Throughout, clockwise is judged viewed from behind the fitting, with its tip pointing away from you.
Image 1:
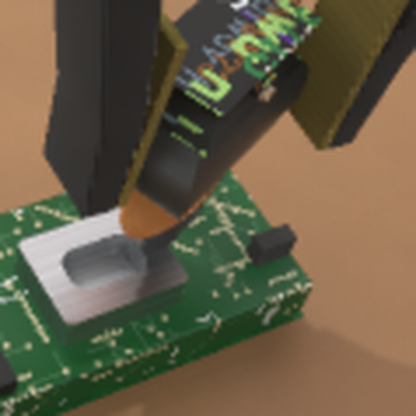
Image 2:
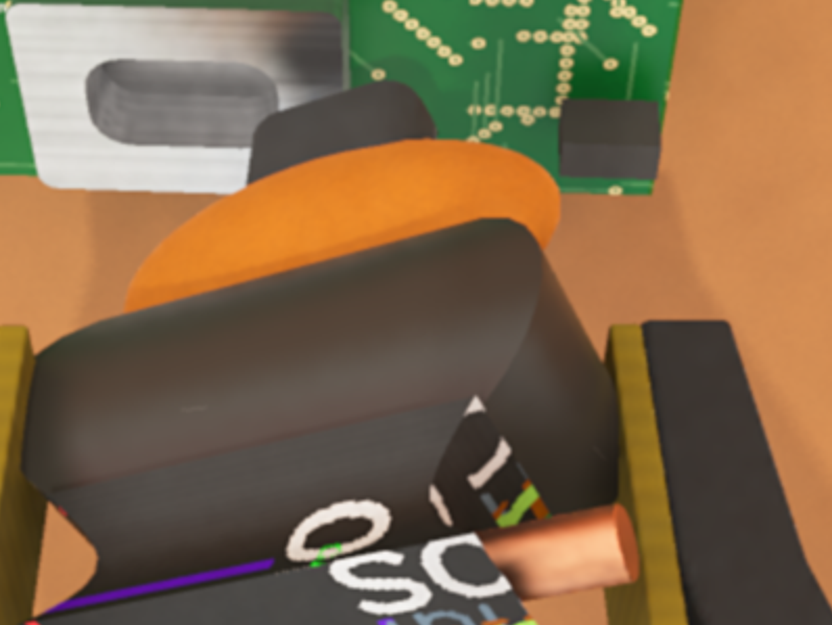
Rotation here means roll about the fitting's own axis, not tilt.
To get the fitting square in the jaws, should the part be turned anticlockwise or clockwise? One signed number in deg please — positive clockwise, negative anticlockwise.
25

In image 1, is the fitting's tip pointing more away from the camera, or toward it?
Away
